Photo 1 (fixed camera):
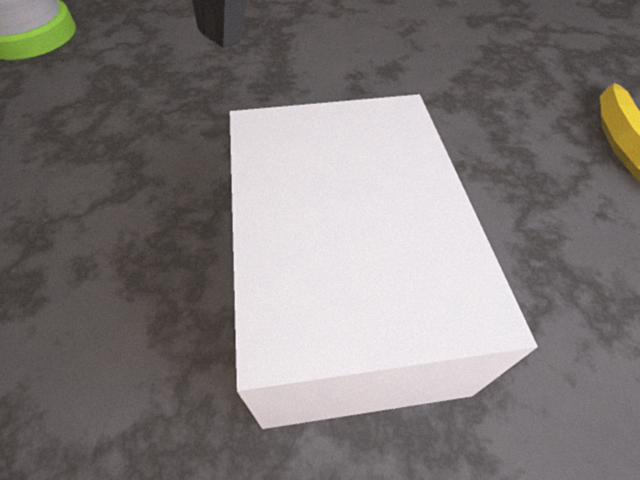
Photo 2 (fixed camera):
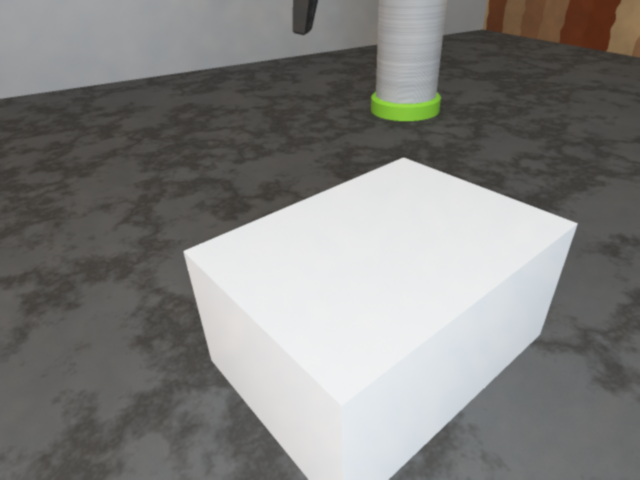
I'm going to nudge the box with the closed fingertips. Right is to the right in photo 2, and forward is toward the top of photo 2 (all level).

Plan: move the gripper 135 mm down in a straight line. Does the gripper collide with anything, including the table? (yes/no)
yes
